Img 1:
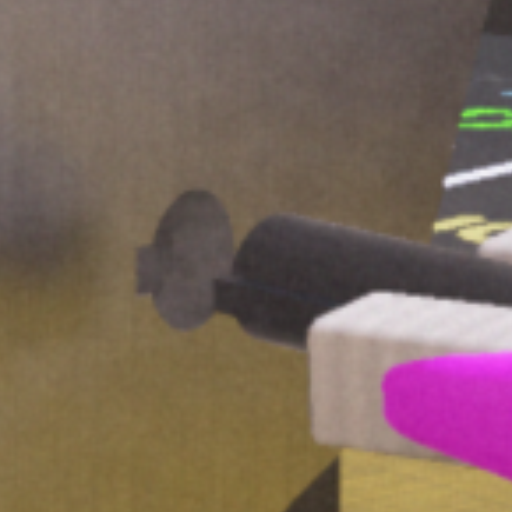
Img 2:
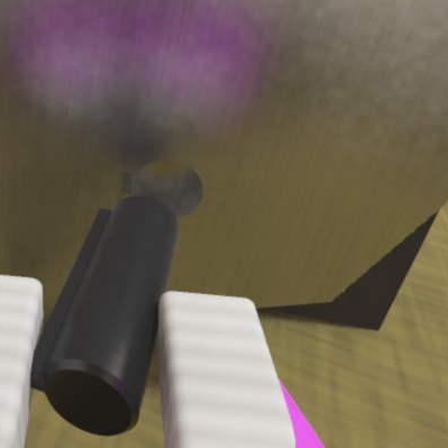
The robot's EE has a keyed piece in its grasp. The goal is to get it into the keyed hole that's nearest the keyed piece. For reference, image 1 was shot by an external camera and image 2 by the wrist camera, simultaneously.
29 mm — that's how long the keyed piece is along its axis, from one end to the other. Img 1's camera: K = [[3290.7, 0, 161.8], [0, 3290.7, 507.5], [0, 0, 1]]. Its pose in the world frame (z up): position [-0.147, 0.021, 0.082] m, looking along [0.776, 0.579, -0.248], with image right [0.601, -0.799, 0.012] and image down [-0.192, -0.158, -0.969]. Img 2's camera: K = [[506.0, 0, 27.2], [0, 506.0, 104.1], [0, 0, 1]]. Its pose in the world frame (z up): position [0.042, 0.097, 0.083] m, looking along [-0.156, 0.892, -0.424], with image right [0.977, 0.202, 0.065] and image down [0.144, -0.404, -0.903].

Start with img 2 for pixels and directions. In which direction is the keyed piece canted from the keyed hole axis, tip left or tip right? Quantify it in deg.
11° right

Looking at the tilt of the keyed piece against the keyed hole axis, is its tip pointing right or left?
Right

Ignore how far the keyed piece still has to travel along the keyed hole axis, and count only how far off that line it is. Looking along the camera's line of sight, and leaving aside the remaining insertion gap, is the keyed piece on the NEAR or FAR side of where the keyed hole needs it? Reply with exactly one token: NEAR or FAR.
NEAR

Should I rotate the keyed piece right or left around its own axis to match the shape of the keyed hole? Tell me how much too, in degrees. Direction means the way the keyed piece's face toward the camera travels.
5° right

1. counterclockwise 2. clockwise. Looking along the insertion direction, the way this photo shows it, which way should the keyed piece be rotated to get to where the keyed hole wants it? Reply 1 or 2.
2
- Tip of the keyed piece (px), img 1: (271, 276)
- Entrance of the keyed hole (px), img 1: (192, 260)
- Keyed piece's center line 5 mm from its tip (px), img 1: (318, 287)
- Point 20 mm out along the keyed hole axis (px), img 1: (412, 291)
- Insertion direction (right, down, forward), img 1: [-0.80, -0.16, 0.58]
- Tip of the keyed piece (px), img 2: (144, 222)
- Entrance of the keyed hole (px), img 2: (166, 190)
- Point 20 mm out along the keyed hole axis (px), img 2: (173, 281)
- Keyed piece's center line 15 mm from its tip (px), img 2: (120, 298)
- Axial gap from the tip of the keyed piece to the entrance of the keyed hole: 9.8 mm
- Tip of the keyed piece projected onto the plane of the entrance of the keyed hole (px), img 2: (144, 184)
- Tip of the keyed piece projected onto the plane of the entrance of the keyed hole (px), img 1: (164, 260)

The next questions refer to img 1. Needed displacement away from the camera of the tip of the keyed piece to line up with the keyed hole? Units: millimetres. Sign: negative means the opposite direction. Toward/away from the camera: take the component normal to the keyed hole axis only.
3.6

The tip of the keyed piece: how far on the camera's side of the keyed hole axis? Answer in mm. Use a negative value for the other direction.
3.6
